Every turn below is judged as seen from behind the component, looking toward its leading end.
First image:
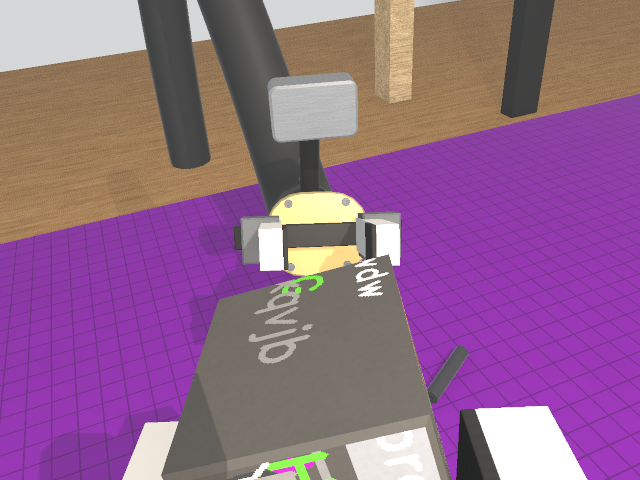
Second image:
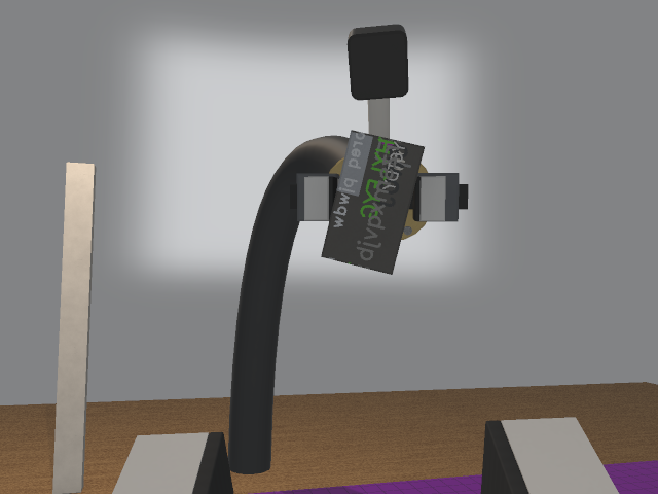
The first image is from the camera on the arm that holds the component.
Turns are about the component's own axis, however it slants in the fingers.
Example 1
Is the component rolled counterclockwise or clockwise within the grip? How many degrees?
Counterclockwise, 13°

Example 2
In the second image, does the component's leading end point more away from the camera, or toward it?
Toward
